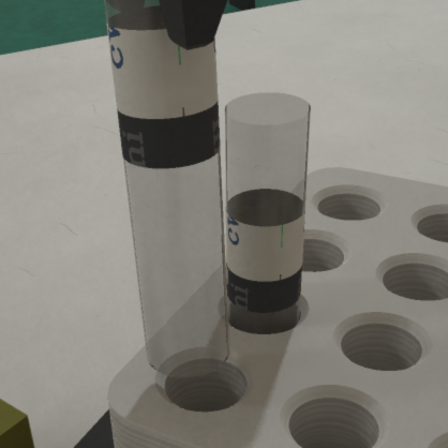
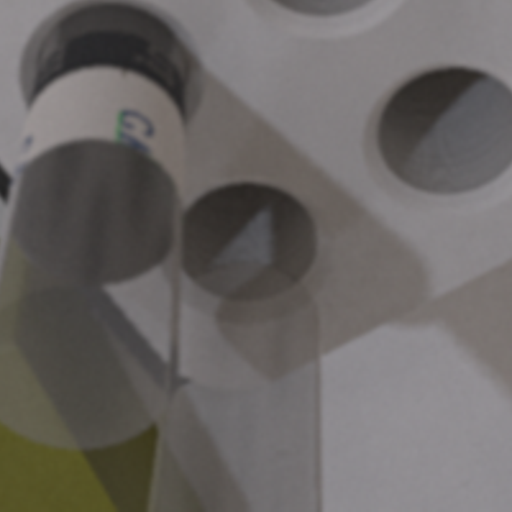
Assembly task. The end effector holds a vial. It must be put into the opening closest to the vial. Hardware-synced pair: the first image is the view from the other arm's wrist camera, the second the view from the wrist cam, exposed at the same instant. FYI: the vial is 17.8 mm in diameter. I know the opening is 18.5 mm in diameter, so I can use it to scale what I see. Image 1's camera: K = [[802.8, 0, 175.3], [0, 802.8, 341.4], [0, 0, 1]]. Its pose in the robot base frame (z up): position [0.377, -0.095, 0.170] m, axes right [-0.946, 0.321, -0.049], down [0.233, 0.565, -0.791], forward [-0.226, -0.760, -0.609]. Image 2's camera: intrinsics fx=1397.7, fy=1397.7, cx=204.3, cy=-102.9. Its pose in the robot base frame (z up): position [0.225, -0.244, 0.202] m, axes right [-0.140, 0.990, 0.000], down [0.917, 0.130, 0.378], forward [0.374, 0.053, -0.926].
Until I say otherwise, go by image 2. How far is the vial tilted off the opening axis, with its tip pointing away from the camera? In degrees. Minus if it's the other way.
0
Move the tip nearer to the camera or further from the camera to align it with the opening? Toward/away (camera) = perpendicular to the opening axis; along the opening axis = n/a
nearer
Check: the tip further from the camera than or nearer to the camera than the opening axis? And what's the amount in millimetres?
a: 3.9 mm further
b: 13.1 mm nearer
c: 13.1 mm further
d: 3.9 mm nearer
a
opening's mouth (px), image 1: (205,377)
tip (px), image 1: (188,356)
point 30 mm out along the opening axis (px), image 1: (201,262)
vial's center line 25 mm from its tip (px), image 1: (179,252)
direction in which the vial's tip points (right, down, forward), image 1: [0.08, 0.83, 0.56]
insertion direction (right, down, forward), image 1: [0.05, 0.79, 0.61]
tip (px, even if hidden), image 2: (247,316)
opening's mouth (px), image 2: (246,252)
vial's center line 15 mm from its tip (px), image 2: (242,402)
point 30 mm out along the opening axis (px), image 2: (254,423)
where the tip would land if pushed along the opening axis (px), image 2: (245,277)
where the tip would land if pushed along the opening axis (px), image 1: (189,383)
